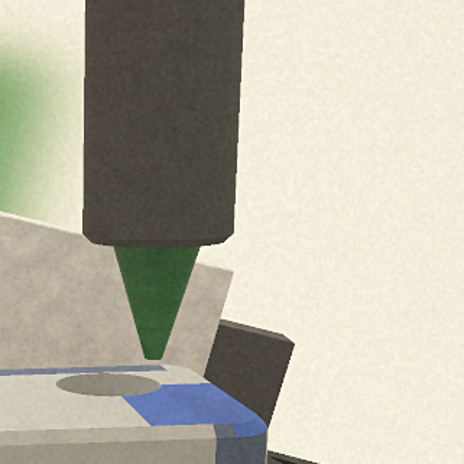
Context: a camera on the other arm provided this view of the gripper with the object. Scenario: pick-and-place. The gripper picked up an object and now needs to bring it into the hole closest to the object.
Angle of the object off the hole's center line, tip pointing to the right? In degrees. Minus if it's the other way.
0
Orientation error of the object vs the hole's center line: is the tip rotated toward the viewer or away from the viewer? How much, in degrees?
away, 1°
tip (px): (153, 358)
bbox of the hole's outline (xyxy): [55, 373, 160, 396]
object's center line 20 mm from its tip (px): (157, 200)
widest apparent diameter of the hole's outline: 105 px
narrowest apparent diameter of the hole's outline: 23 px
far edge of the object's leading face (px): (153, 356)
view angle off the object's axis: 78°
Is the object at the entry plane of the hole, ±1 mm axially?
no
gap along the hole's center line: 4 mm
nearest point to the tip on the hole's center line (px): (108, 357)
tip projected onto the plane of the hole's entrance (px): (152, 385)
